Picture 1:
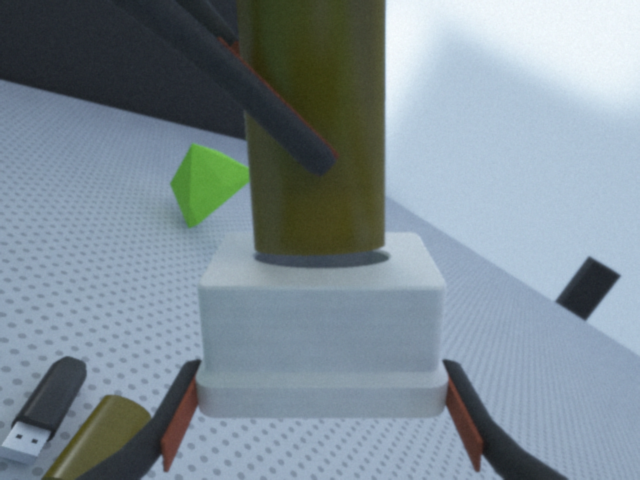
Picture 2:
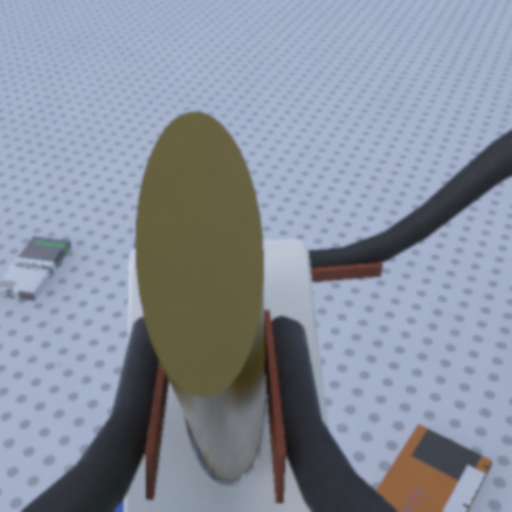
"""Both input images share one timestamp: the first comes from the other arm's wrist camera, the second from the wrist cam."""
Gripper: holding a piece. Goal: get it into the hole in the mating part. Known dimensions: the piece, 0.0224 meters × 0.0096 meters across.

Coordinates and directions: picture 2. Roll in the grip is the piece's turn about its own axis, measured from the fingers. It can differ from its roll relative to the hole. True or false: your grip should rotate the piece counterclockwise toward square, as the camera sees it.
False
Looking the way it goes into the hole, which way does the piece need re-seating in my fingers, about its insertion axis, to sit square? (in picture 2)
Clockwise
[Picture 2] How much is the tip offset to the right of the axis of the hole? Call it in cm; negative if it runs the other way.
0.00
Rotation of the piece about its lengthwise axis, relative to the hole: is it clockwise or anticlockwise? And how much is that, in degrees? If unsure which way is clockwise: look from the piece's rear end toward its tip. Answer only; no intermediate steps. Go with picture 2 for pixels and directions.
1° anticlockwise
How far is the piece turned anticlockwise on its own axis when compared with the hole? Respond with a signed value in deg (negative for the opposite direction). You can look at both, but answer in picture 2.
1
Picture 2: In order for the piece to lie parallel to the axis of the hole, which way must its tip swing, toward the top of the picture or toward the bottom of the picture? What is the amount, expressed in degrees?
2° down
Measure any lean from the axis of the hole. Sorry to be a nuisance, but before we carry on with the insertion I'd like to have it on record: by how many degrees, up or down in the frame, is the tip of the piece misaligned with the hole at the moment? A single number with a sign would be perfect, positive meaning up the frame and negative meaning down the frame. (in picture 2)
+2°
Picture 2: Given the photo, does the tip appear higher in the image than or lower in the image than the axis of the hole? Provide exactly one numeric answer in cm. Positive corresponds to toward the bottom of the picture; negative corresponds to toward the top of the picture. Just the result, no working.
0.03
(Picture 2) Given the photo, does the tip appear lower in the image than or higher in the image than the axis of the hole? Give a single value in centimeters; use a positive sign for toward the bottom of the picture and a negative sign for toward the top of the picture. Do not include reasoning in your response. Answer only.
0.03
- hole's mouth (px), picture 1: (321, 255)
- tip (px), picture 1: (319, 246)
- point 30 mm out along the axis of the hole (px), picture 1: (321, 71)
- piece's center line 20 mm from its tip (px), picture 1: (315, 126)
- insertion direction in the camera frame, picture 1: [0.00, 0.95, 0.32]
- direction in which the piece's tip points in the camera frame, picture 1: [0.03, 0.96, 0.27]
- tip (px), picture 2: (225, 379)
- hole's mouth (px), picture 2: (225, 380)
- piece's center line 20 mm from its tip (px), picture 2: (216, 335)
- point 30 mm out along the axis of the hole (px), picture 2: (229, 296)
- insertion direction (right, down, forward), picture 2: [-0.01, 0.56, 0.83]
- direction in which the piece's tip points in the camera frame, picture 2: [0.05, 0.53, 0.84]
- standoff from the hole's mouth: 0.17 cm
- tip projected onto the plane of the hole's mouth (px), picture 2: (225, 383)
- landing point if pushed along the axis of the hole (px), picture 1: (319, 255)
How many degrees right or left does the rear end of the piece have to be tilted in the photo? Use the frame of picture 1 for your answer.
2° right.
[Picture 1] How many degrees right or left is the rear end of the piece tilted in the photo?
2° left.
